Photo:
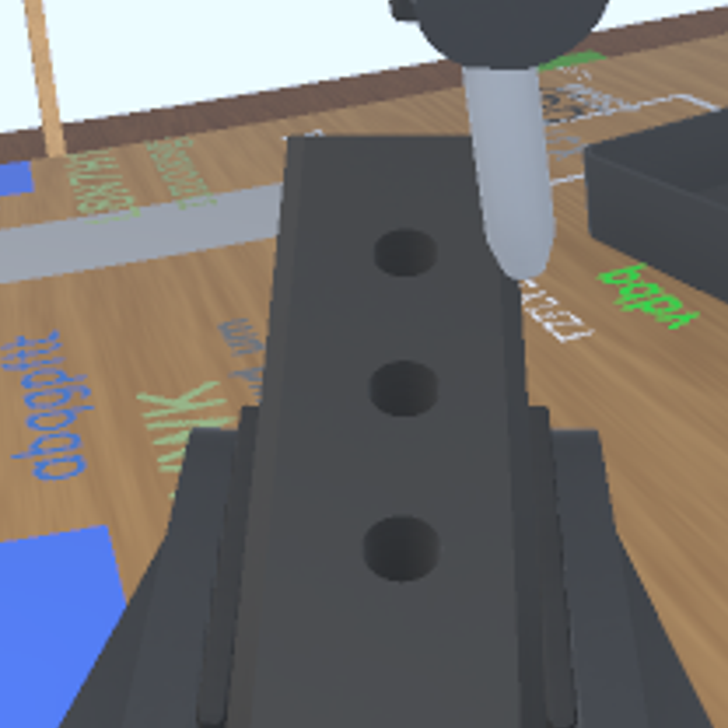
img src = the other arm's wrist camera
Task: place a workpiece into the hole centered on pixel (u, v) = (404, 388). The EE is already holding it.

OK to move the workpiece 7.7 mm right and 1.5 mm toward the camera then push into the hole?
No. That move goes the wrong way. Tilt the workpiece's tail end 8° right and 7° toward the camera, pivoting on its leading end. Move the workpiece 7.7 mm left and 1.5 mm toward the camera. Then slide it straight in.
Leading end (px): (524, 265)
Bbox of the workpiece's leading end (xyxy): [503, 252, 546, 279]
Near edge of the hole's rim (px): (401, 417)
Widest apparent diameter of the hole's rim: 73 px
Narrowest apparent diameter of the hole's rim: 56 px
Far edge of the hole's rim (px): (406, 360)
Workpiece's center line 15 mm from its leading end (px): (500, 71)
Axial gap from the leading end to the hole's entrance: 11.4 mm
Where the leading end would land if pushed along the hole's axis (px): (515, 375)
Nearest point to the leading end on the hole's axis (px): (404, 279)
